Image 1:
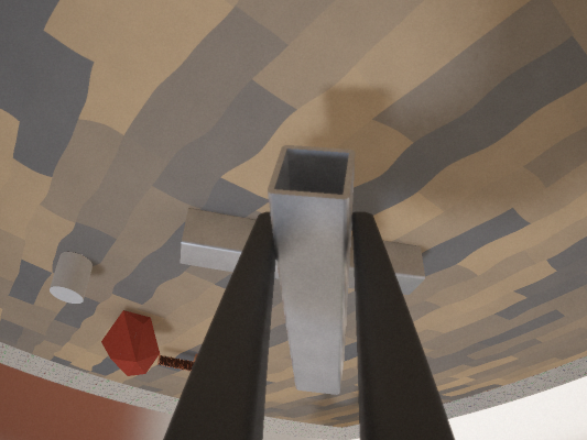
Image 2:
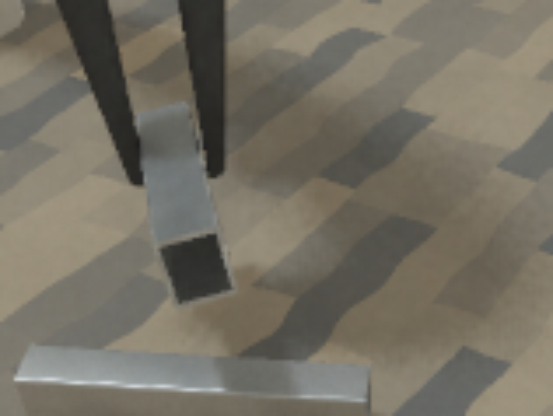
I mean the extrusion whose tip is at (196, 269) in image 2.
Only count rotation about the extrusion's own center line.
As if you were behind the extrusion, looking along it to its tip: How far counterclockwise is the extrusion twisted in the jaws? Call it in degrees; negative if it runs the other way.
-7

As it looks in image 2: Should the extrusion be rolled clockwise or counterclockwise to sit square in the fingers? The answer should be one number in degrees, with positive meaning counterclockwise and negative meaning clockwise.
-7
